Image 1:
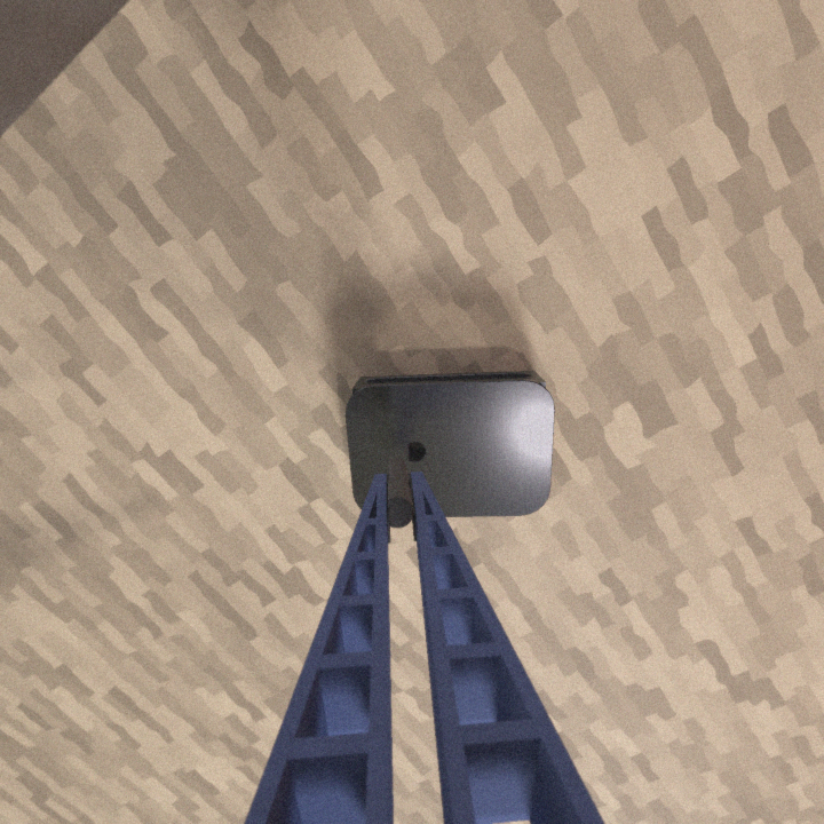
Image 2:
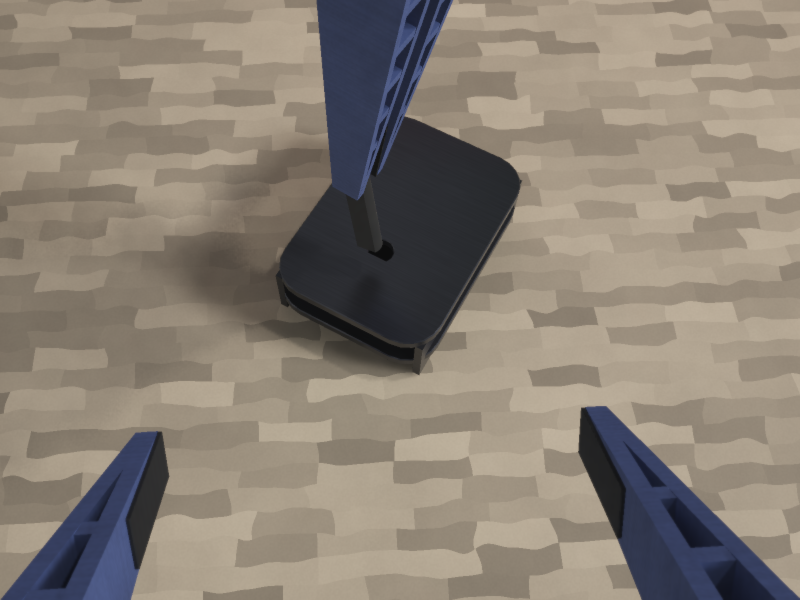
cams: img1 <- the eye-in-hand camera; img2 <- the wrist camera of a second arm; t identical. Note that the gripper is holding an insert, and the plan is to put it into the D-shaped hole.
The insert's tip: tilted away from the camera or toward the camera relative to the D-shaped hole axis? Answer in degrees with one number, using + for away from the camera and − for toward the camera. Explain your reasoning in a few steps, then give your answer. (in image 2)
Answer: If it were straight, the insert would be seen about 31° from end-on
It's seen about 43° from end-on
Its rear end leans 43 - 31 = 12° away from the camera, so its tip points toward the camera
Final answer: -12
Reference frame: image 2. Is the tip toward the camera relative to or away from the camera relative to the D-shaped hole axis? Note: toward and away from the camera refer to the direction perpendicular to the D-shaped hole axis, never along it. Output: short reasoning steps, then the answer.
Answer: Image 2: tip at [370, 245], D-shaped hole at [380, 250]
Image 1: tip at [395, 465], D-shaped hole at [415, 452]
Let g be the gap along the axis, d the offset away from image 2's camera, and s the offset to the right in image 2
s ≈ -3.8 mm
In image 2 it looks 1.8 mm out along the axis: 0.51 g + 0.86 d + 0.01 s = 1.8
In image 1 it looks 6.5 mm out along the axis: 0.39 g - 0.55 d + 0.74 s = 6.5
Solving: g = 14.6 mm, d = -6.5 mm
Final answer: toward
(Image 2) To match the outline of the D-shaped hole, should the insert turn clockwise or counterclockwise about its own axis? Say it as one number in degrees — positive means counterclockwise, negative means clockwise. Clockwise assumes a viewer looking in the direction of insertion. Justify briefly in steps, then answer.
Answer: Across its tip, its midline runs from [360, 241] to [379, 248]
Matched to the D-shaped hole, that would run from [360, 241] to [379, 248]
So it's rolled about 0°
Final answer: 0
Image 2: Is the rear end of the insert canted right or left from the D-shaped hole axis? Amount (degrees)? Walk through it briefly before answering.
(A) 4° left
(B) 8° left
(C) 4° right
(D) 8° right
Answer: Tip at [370, 245]
20 mm back along its center line: [361, 205]
If it were straight, that would be at [370, 213]
The difference has a component of 8.4 px left
At about 3.02 px/mm, that's 8.4 / 3.02 = 2.8 mm
Its rear end leans asin(2.8 / 20) = 8° that way, so its tip points right
Final answer: B
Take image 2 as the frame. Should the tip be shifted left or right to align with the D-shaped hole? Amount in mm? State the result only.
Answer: right, 3.8 mm
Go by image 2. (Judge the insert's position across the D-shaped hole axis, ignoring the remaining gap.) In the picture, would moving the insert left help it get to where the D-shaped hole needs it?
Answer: No
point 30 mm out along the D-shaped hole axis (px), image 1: [412, 482]
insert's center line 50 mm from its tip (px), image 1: [397, 500]
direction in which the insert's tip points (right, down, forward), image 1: [-0.05, -0.09, 1.00]
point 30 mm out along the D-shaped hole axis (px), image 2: [381, 205]
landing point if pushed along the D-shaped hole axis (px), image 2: [370, 266]
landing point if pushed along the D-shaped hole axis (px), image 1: [398, 452]
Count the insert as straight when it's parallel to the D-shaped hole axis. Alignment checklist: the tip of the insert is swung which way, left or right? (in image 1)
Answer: left
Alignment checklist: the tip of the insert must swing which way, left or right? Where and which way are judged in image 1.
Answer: right
